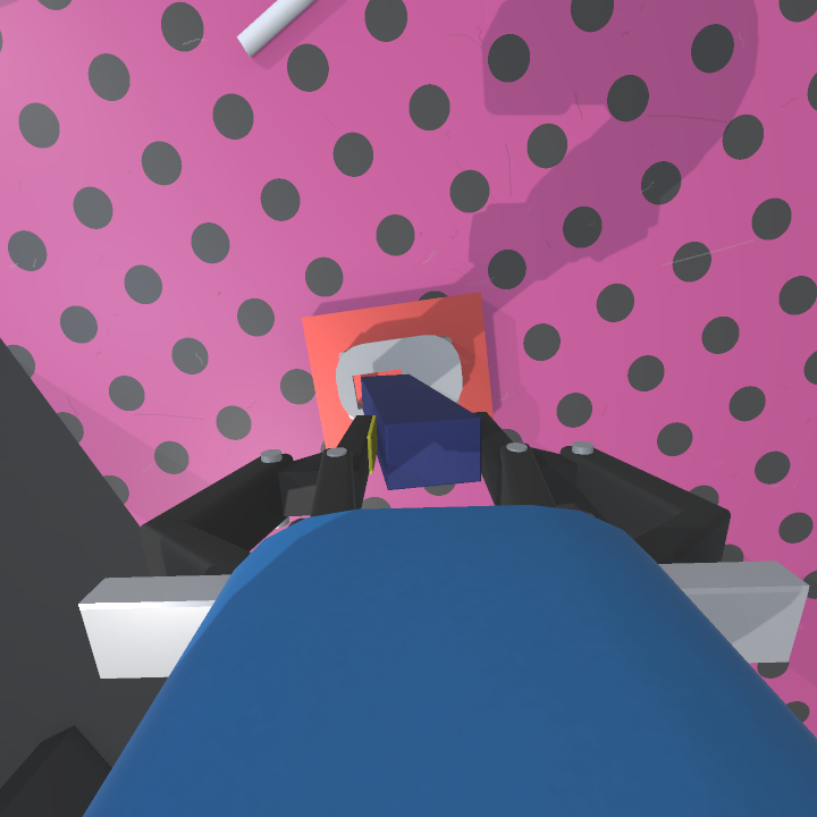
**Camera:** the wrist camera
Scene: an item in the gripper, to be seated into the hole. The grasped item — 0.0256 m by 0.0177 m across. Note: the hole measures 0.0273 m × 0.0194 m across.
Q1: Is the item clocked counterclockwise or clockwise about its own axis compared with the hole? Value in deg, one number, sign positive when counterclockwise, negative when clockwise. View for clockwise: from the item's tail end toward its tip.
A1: -6

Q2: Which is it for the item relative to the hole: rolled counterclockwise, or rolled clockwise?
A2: clockwise

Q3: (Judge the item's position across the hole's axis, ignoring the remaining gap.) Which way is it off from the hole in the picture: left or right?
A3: Right

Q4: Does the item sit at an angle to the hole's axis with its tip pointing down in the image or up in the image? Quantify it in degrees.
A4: down, 1°

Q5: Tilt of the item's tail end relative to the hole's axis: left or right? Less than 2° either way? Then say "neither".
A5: right

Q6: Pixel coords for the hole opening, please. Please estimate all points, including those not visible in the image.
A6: [379, 389]

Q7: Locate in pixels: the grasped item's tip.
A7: [385, 391]

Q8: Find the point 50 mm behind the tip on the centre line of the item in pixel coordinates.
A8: [399, 409]

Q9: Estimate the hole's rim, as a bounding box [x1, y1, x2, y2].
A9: [352, 368, 406, 409]

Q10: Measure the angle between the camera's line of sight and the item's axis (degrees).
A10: 10°

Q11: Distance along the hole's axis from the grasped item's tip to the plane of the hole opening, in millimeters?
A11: Unclear from nearly end-on: roughly 0 to 16 mm. A side view would settle it.

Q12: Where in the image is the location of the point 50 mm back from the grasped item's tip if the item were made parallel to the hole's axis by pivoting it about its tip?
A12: [378, 412]

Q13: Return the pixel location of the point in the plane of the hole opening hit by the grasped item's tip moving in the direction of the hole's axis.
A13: [386, 388]
